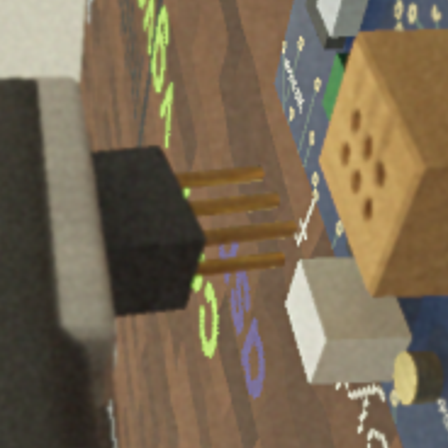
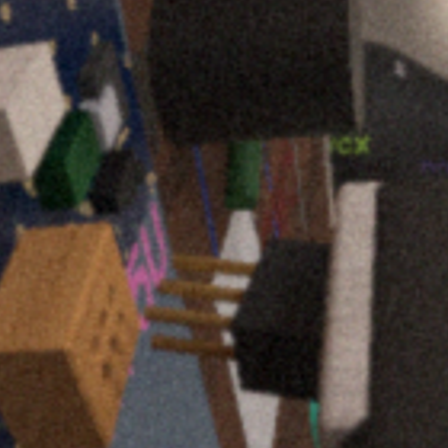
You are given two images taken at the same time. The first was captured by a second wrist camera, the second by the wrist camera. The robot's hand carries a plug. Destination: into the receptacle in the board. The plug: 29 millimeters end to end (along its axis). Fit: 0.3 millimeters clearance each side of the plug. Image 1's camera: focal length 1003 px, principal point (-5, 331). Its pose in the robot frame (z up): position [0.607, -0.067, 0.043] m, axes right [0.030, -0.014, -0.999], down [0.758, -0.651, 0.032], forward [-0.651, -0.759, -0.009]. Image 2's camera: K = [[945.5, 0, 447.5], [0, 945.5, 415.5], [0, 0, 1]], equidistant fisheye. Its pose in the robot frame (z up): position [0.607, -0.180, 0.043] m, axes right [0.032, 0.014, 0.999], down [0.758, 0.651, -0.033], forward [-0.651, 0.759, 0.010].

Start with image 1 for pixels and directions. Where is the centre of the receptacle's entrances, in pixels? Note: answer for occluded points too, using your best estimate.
(361, 163)
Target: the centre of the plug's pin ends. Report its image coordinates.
(270, 215)
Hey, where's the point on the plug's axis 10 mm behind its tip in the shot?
(158, 228)
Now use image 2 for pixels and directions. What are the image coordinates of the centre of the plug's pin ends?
(163, 300)
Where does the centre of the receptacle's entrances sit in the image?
(109, 334)
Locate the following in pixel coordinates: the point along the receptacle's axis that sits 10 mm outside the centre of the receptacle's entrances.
(209, 329)
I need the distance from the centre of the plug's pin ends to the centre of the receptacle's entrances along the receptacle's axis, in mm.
6.7 mm
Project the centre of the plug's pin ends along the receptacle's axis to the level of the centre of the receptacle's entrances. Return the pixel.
(94, 305)
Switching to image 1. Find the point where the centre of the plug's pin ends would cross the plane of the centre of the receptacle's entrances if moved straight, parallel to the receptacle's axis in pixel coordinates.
(349, 213)
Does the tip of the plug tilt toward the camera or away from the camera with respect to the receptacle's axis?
away
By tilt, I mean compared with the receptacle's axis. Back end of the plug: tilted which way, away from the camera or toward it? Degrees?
Toward the camera, 10°
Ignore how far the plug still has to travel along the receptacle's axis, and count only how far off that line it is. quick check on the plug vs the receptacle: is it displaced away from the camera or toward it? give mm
away from the camera, 2.4 mm
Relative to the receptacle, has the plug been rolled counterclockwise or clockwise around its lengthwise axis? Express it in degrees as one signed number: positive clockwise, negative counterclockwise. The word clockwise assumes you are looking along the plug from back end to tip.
0
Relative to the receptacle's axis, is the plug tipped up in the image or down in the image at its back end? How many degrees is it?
down, 4 deg
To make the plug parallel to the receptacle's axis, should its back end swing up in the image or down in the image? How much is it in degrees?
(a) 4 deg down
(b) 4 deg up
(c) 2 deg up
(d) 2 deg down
b
